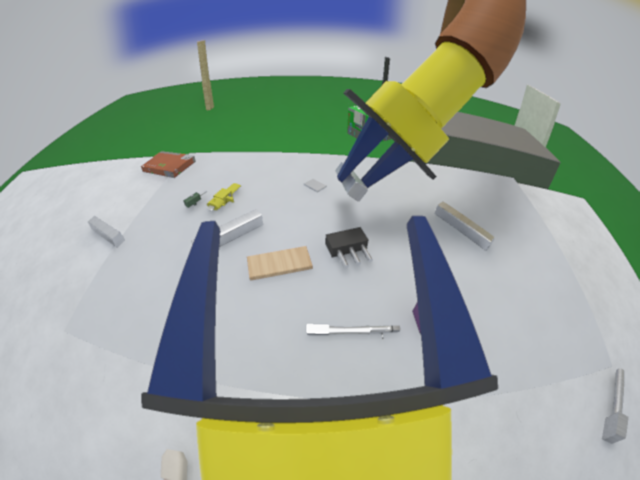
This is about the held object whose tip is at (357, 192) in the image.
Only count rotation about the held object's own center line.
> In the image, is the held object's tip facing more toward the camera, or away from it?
Toward
